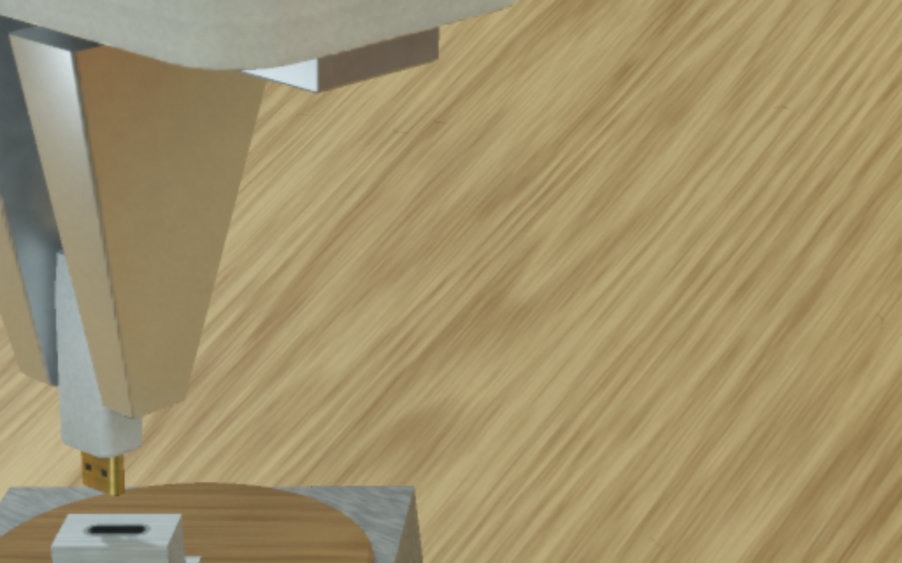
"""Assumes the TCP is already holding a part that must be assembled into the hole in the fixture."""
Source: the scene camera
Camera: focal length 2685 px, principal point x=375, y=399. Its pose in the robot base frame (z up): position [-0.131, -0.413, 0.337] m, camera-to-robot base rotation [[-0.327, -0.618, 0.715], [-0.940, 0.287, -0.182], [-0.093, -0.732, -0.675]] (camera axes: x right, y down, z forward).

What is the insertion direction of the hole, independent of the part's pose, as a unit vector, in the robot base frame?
[-0.33, 0.15, -0.93]
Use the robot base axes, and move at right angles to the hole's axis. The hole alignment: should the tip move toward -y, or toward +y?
-y
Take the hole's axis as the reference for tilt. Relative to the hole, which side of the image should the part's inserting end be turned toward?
Right
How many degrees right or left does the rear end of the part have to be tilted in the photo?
3° left.
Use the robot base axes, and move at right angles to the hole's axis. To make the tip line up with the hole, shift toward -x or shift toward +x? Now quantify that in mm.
0.5 mm -x
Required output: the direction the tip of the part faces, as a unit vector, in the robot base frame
[-0.34, 0.21, -0.91]
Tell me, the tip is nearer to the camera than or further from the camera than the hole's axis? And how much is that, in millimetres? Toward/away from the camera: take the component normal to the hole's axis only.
0.3 mm further
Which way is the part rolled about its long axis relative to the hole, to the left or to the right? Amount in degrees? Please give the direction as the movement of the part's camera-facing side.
37° left
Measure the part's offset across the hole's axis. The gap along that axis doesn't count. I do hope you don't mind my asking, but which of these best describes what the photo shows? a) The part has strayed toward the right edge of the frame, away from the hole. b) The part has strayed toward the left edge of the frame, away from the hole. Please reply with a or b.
b
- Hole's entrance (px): x=116, y=530
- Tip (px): x=103, y=488
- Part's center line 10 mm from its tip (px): x=101, y=425
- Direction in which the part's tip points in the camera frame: [0.00, 0.94, 0.33]
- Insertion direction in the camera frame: [0.05, 0.93, 0.37]
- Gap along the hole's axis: 6.7 mm
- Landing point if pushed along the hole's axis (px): x=107, y=530
